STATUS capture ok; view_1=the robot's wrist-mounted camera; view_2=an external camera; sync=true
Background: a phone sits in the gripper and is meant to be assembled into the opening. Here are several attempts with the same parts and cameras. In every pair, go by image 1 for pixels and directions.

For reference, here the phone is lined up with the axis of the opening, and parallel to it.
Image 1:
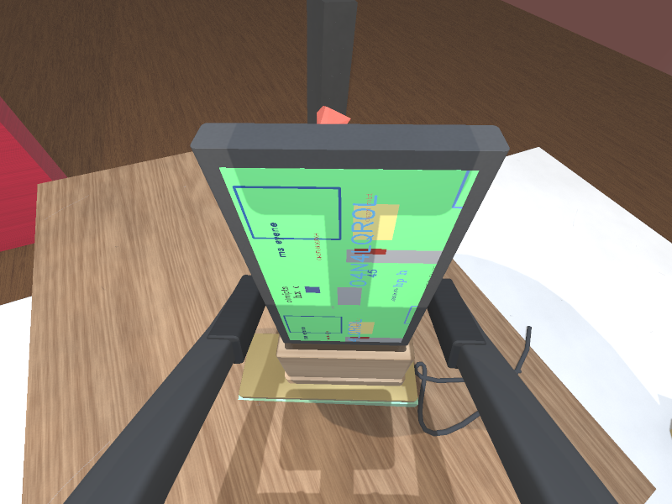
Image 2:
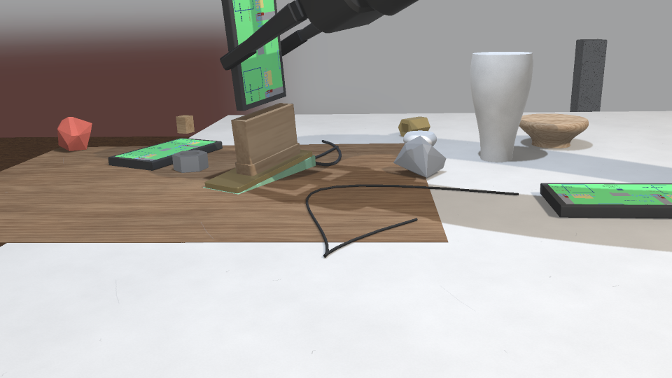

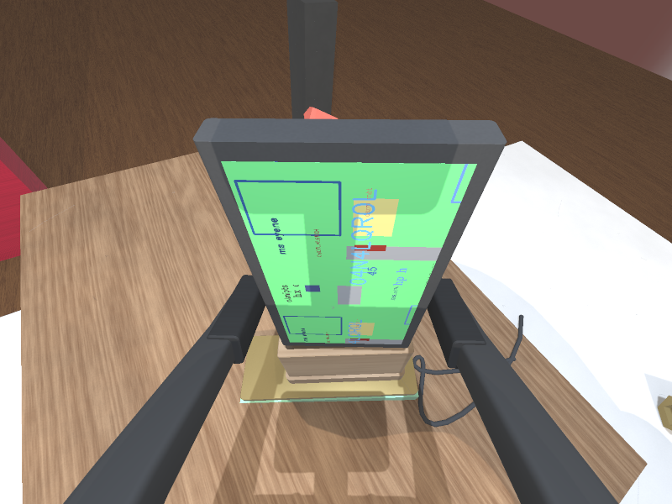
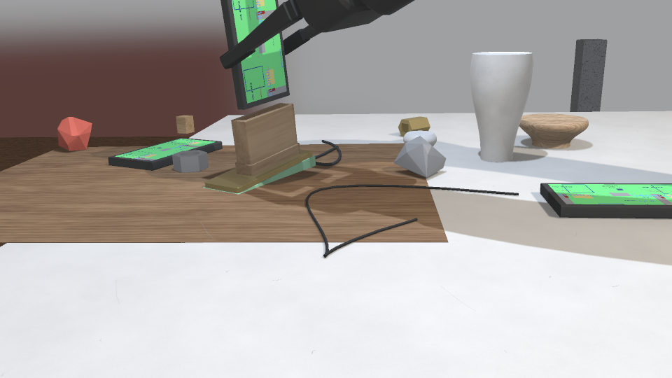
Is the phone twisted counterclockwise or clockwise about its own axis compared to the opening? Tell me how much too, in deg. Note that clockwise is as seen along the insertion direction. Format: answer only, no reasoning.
Clockwise, 3°
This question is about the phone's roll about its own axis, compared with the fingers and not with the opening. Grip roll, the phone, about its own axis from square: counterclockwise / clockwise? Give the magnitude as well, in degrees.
0°
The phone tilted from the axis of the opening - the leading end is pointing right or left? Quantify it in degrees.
0°
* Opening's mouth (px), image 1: [345, 338]
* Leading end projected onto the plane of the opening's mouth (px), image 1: [345, 344]

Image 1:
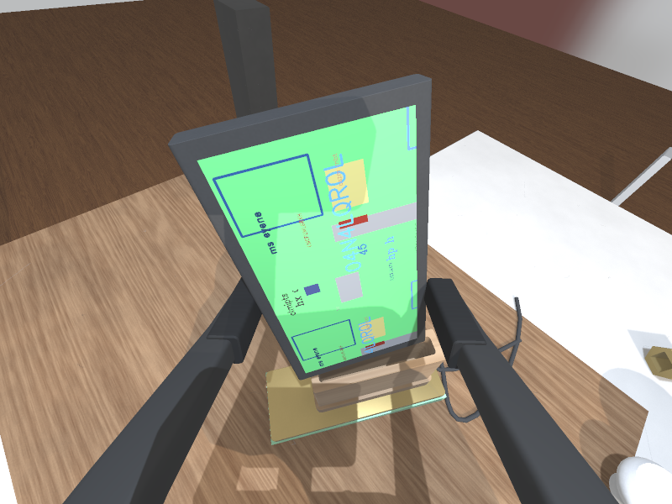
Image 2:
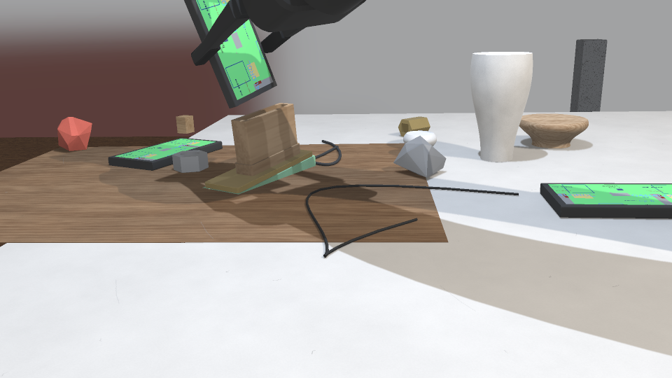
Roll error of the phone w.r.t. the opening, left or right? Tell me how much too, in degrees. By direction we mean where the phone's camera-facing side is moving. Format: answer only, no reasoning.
Right, 1°
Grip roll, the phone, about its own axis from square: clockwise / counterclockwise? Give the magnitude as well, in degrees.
Counterclockwise, 15°
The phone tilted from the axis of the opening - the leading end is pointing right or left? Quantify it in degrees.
Right, 12°
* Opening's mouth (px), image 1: [377, 358]
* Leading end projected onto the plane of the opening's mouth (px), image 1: [359, 361]

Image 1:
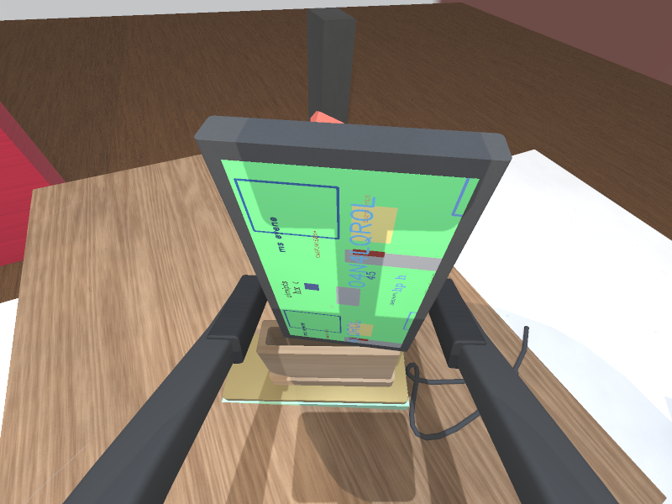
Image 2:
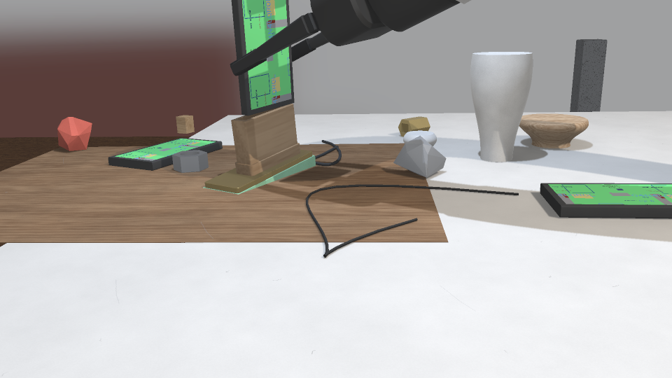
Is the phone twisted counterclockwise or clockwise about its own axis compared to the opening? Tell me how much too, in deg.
Clockwise, 6°
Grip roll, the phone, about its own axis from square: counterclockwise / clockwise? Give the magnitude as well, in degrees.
Clockwise, 6°
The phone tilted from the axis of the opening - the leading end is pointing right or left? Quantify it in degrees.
Left, 1°
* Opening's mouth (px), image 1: [328, 336]
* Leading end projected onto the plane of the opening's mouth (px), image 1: [345, 336]
